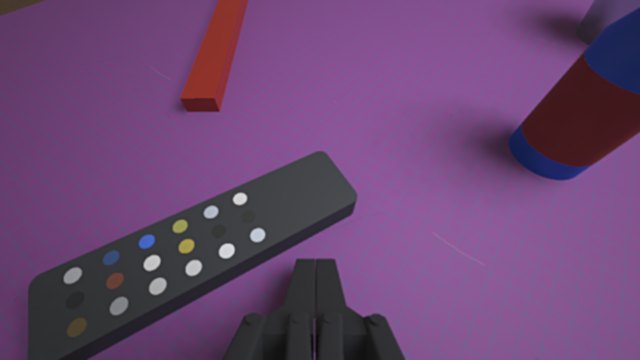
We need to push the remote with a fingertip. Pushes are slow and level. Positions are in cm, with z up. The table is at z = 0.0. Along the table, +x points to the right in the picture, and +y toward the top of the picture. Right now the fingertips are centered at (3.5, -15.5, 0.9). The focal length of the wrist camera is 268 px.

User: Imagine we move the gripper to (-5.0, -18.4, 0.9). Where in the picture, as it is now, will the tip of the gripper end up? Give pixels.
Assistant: (116, 336)

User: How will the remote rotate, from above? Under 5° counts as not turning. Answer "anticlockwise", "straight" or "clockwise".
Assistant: straight
